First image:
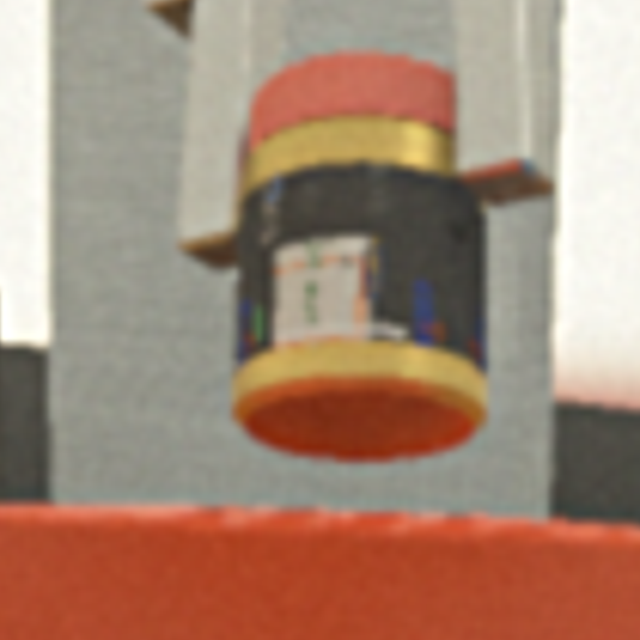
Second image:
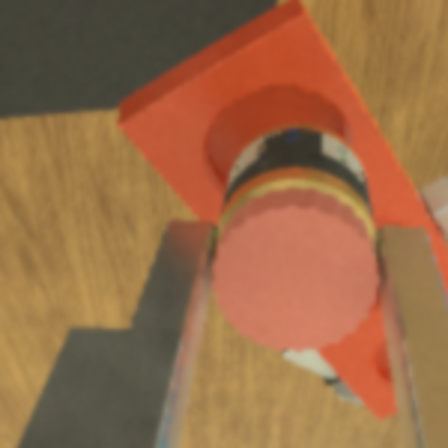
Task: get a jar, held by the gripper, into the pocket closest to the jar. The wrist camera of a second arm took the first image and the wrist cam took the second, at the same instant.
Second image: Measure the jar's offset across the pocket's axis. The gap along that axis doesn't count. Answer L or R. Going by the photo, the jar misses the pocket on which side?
R

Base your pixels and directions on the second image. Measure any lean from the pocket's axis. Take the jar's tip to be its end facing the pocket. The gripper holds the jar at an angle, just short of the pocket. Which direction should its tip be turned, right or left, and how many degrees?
Left, 6 degrees

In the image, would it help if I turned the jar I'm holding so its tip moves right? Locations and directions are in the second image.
No

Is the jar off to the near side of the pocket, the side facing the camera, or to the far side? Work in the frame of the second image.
far

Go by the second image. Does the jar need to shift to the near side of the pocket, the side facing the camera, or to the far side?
near

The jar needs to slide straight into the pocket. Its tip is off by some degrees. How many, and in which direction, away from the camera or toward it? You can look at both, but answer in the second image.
14 degrees, away from the camera.

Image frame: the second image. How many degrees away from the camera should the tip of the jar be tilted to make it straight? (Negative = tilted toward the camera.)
-14°
